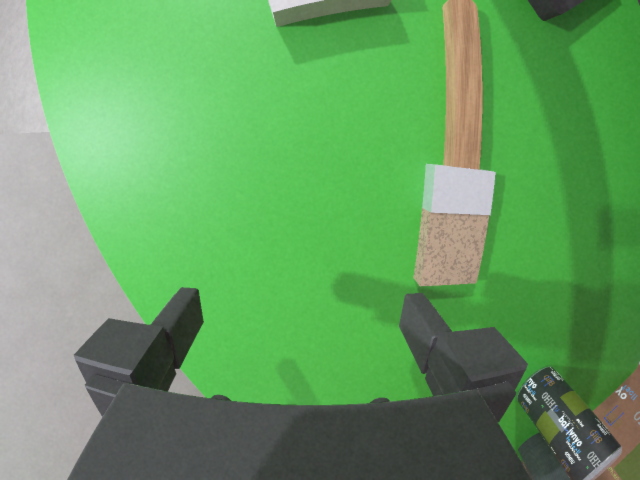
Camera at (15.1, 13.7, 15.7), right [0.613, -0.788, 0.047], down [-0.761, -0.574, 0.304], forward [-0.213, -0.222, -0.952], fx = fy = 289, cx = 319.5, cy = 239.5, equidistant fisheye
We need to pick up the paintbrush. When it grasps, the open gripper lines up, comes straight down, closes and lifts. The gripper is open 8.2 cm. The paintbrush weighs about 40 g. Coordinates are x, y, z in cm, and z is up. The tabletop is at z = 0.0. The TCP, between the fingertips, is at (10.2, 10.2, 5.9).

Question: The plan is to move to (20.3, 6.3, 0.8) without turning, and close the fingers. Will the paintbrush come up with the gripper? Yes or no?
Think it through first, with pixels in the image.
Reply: Open fingertips: (399, 158) and (517, 175)
Their height above the table: 0.8 cm
Way in: clear.
The fingers overlap it by 0.5 cm from their tips.
Width at the pads: 4.0 cm
Once gripped, the pads press on it head-on.
Weight: about 40 g
Center of mass: (461, 163), 0.3 cm horizontally from the middle of where it's gripped
The pads can hold that.
Answer: Yes

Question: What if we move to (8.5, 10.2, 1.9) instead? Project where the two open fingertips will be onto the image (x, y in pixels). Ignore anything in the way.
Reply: (210, 290) and (358, 295)

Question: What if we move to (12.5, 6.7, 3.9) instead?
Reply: (303, 291) and (463, 290)

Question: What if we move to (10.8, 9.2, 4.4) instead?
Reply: (237, 293) and (415, 295)

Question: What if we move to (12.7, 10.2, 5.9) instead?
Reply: (231, 261) and (442, 265)

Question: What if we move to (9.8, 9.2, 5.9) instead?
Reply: (218, 325) and (410, 327)

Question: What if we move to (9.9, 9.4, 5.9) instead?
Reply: (215, 321) and (410, 324)

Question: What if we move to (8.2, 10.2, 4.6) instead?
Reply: (193, 318) and (364, 325)
